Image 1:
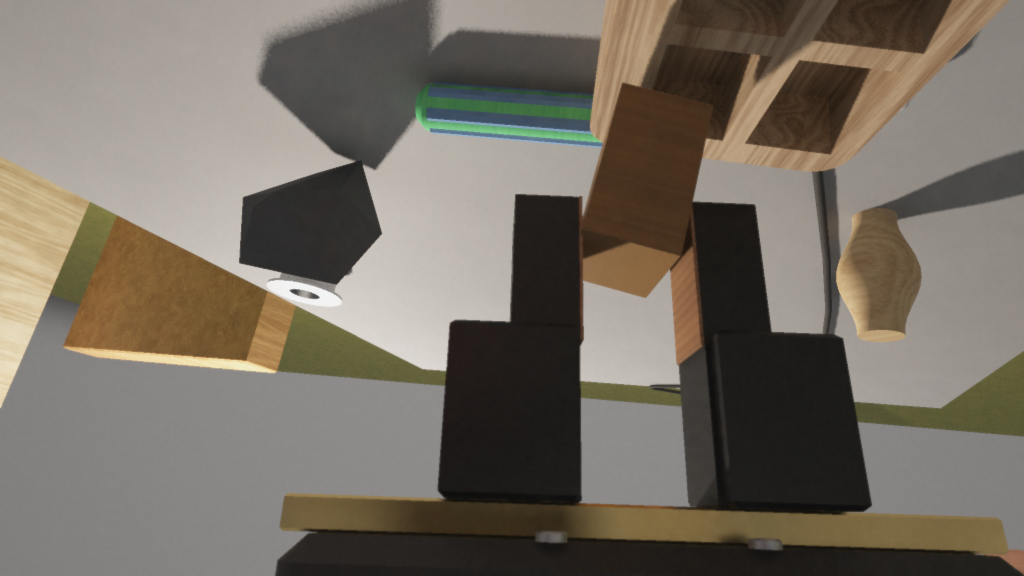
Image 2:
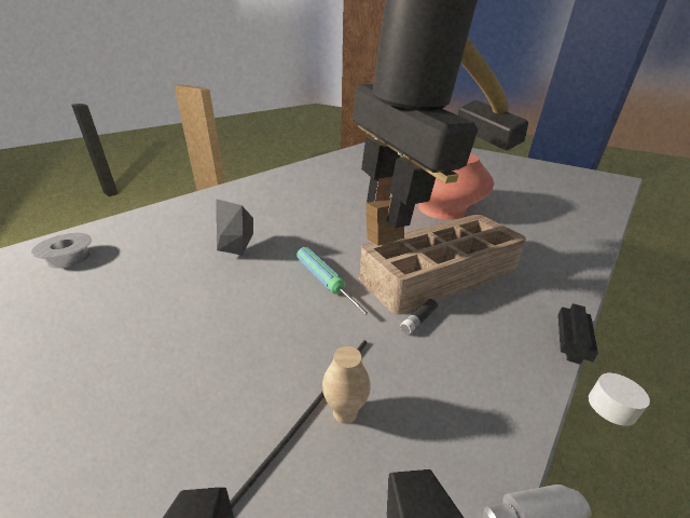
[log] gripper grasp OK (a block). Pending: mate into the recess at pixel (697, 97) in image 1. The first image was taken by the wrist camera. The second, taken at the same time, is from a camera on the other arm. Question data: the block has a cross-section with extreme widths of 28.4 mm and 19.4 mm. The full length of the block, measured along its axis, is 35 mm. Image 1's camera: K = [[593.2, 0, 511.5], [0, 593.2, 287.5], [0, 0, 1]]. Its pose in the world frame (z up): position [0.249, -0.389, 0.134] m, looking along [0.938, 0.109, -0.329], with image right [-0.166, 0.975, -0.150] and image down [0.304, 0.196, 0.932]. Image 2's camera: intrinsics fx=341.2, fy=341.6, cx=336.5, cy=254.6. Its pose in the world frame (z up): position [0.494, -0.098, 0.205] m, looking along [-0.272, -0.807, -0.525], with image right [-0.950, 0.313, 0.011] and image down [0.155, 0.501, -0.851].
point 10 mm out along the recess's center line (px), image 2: x=394, y=240
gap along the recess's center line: 8.4 mm
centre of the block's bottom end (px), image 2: x=385, y=238
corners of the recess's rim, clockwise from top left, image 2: x=373, y=248, x=399, y=241, x=413, y=251, x=386, y=259
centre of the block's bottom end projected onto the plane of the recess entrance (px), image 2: x=384, y=246
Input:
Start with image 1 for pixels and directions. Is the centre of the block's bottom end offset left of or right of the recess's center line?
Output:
left
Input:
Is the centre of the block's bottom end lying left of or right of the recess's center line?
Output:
left
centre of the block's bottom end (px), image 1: x=651, y=130
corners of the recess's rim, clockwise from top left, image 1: x=667, y=44, x=772, y=56, x=722, y=140, x=638, y=129
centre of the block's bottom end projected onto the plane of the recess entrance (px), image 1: x=653, y=100
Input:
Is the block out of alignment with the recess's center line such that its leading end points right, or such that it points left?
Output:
right
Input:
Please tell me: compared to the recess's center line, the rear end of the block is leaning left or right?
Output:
left
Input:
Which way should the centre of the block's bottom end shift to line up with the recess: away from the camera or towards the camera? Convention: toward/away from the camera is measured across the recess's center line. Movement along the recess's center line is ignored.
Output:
towards
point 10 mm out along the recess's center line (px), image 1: x=695, y=134
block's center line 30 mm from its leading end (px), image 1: x=622, y=246
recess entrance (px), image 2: x=393, y=250
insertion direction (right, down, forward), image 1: [0.15, -0.93, 0.33]
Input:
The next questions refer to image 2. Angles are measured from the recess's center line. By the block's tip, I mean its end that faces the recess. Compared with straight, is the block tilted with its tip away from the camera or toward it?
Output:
It's tilted with its tip toward the camera.
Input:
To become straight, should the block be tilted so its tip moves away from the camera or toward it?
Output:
It should be tilted so its tip moves away from the camera.
